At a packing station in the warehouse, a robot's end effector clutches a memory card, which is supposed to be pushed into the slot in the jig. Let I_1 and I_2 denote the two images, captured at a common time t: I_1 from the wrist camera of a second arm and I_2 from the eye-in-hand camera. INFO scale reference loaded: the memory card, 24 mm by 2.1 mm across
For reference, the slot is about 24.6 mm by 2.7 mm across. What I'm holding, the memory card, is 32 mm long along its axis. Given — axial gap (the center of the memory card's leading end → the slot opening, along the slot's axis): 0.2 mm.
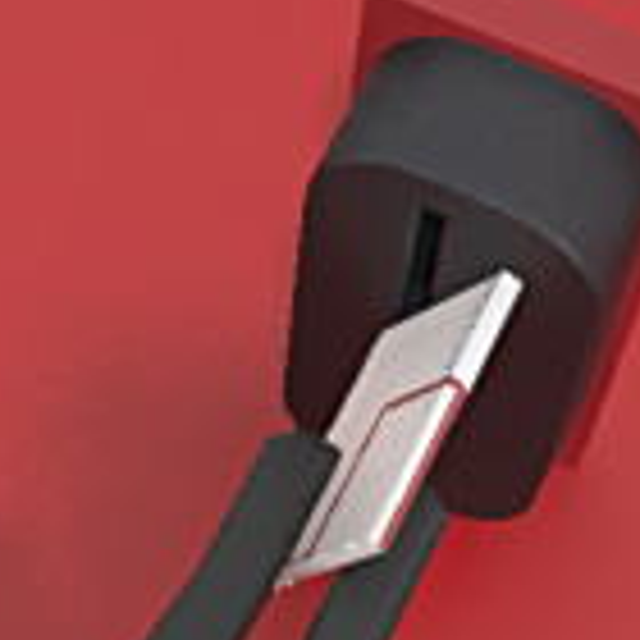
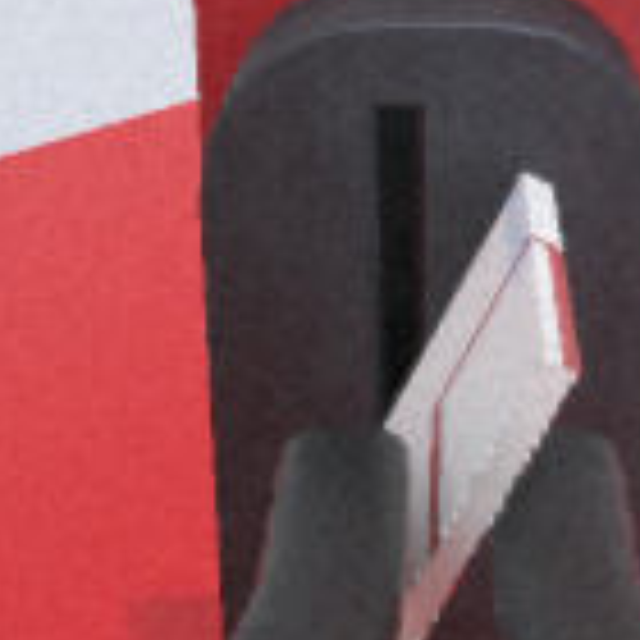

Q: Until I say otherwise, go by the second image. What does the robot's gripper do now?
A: Turn the memory card 27° counterclockwise, as seen from its tail end. Shift the memory card 4.0 mm left and 2.8 mm towards the camera. Then guide it straight in.
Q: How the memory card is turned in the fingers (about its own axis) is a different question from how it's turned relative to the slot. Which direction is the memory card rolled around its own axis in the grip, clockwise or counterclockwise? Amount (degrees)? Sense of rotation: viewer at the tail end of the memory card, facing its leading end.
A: clockwise, 27°
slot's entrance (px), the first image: (418, 277)
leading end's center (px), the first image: (449, 308)
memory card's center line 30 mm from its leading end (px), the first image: (325, 549)
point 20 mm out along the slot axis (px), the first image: (335, 436)
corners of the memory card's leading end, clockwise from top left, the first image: (383, 331), (505, 270), (521, 282), (398, 343)
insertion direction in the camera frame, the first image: [0.45, -0.82, 0.35]
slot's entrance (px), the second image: (398, 286)
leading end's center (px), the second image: (455, 327)
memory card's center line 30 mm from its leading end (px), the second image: (456, 529)
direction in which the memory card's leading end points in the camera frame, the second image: [0.00, -0.39, 0.92]
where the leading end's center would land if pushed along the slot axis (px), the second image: (455, 326)
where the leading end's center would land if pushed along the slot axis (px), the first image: (450, 307)
